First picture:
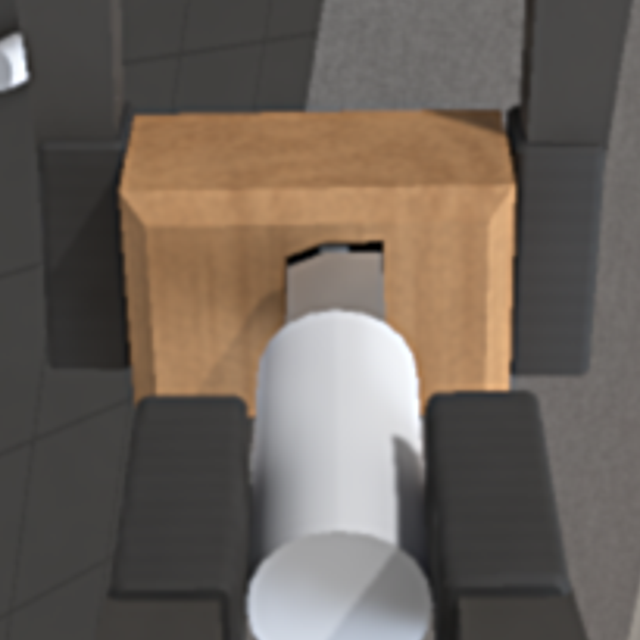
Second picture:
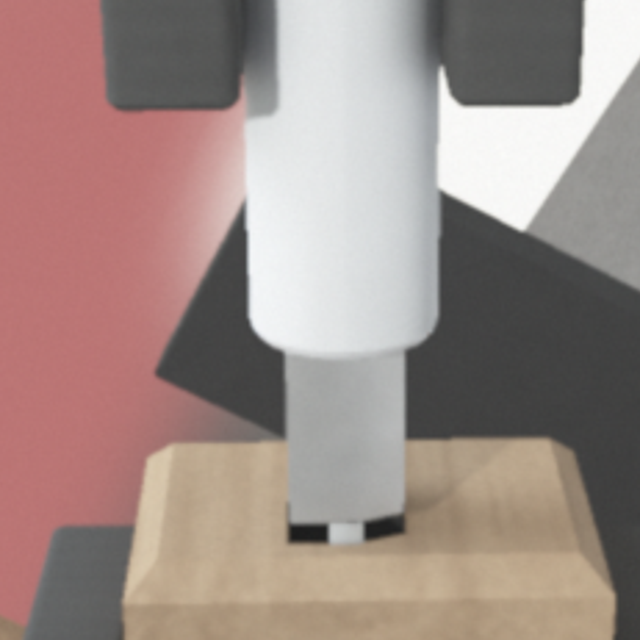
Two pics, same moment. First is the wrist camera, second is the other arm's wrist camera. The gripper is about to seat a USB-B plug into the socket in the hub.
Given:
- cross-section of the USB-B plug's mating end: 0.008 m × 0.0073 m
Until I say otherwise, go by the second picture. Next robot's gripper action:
It's lined up and straight, so guide it straight in.
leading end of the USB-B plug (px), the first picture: (335, 296)
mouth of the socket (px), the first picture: (335, 289)
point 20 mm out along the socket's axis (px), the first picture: (337, 425)
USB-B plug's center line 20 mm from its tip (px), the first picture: (337, 434)
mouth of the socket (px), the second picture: (345, 513)
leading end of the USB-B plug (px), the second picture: (345, 496)
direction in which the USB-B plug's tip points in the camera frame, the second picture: [0.00, 0.90, 0.44]
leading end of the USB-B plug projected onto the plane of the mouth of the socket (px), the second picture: (345, 513)
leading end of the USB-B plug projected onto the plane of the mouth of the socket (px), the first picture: (335, 289)
